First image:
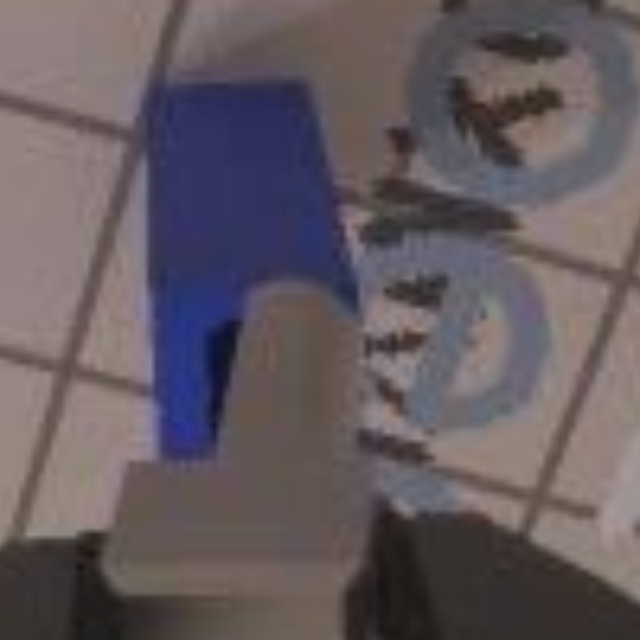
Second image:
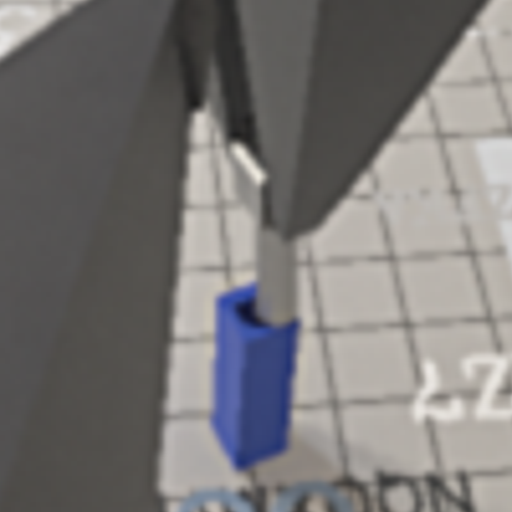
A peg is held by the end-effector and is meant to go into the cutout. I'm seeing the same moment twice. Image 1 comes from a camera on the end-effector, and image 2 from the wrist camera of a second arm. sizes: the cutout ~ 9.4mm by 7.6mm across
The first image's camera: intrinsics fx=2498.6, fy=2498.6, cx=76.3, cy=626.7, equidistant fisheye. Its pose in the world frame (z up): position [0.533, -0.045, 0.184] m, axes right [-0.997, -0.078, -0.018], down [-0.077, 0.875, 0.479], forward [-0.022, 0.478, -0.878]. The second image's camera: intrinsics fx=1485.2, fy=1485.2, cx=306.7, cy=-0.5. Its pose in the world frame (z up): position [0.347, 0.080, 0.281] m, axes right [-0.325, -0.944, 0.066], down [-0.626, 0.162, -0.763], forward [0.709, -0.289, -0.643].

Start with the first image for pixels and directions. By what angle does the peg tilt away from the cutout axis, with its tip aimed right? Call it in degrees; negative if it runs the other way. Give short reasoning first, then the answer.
Tip at (292,344)
30 mm back along its center line: (254,582)
If it were straight, that would be at (329,575)
The difference has a component of 75.7 px left
At about 20.34 px/mm, that's 75.7 / 20.34 = 3.7 mm
Its rear end leans asin(3.7 / 30) = 7° that way, so its tip points right
So: 7

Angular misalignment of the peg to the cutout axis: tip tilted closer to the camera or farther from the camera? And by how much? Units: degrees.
0°
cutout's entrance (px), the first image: (258,390)
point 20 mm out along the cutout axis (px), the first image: (276,538)
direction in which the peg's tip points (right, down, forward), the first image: [0.14, -0.49, 0.86]
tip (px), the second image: (277,309)
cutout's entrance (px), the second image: (258,307)
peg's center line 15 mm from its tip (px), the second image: (276,253)
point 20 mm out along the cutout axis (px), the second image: (263,241)
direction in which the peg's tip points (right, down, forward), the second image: [0.00, 0.83, 0.56]
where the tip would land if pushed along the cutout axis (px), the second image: (277,310)
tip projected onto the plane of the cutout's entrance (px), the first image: (292,341)

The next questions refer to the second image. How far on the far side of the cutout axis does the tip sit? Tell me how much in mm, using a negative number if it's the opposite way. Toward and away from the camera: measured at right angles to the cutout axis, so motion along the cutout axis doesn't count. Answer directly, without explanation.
-0.3

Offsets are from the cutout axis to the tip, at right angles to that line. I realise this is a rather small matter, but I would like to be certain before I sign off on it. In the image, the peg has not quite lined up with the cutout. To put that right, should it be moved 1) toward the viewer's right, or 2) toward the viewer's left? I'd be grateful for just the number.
2

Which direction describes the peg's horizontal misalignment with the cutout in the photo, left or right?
Right
